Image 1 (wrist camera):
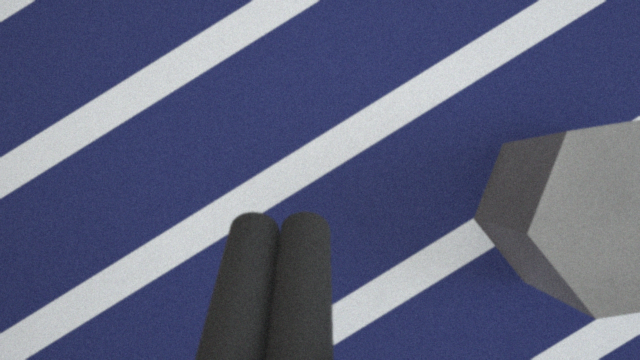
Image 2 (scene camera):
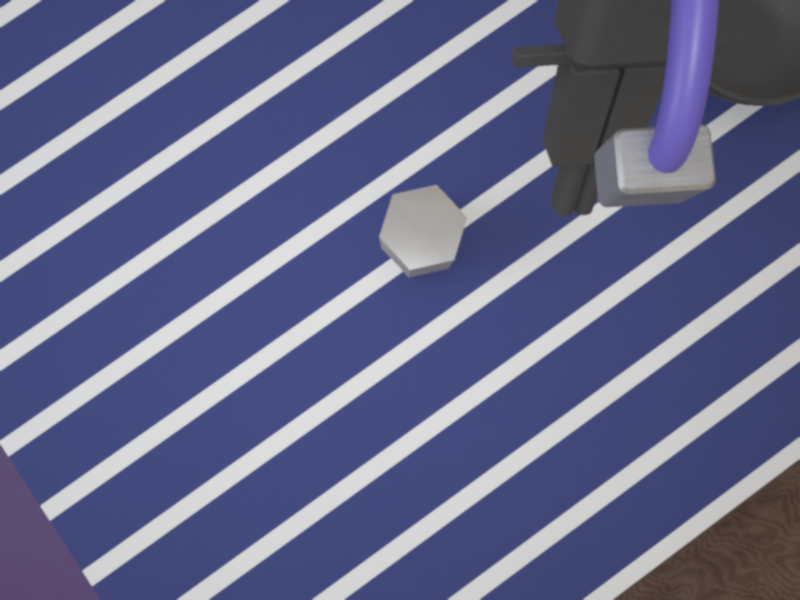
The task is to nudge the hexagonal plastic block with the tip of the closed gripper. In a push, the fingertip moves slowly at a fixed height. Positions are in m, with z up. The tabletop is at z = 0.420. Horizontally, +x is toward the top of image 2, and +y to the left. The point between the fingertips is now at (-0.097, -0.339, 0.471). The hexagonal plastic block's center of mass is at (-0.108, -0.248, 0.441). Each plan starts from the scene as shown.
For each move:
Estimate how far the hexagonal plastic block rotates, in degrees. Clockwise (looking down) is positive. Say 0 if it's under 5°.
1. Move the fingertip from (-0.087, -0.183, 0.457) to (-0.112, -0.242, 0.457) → -17
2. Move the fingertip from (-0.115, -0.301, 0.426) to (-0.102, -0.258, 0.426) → -46
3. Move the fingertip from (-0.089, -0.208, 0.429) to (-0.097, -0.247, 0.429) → 30
